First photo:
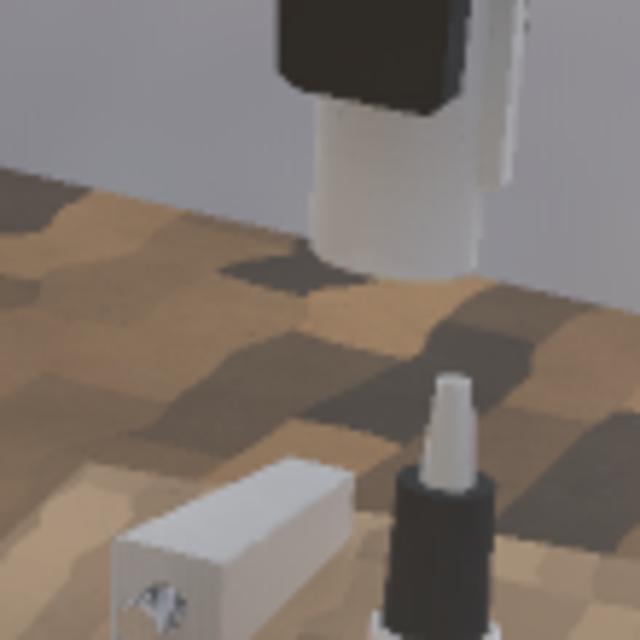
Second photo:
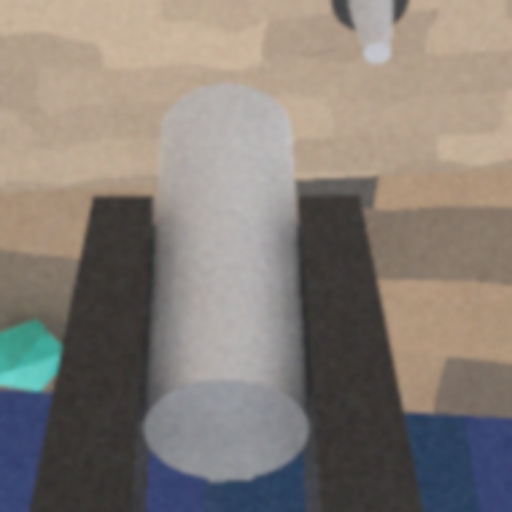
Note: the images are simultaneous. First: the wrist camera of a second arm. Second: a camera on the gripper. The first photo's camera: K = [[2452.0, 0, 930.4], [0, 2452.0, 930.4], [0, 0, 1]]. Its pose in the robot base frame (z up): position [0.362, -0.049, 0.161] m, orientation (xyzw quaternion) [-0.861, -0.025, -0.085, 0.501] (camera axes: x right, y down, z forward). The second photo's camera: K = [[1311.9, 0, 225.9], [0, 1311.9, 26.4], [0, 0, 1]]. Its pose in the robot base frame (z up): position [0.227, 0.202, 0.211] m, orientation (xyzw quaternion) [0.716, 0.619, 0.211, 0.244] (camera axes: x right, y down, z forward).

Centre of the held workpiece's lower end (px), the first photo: (393, 258)
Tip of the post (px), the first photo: (455, 380)
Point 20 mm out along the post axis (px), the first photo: (470, 190)
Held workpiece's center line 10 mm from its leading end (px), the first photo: (400, 151)
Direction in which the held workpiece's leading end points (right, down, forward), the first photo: [-0.17, 0.86, 0.48]
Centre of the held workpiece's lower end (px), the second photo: (226, 131)
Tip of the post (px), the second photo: (377, 53)
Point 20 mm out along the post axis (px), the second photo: (393, 159)
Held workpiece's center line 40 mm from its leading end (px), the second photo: (226, 416)
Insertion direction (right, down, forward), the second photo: [0.00, -0.61, 0.79]
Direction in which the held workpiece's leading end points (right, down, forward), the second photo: [0.00, -0.61, 0.79]
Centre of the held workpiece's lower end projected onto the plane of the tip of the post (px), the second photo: (226, 41)
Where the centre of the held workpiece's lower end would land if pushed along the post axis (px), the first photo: (382, 431)
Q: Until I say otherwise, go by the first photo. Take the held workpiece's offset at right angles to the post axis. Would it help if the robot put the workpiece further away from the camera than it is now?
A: Yes
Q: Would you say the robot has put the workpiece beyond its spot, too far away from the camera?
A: No
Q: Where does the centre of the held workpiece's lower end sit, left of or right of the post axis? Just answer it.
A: Left
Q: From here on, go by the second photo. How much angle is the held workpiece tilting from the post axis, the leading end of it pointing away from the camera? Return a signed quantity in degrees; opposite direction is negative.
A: 0.0
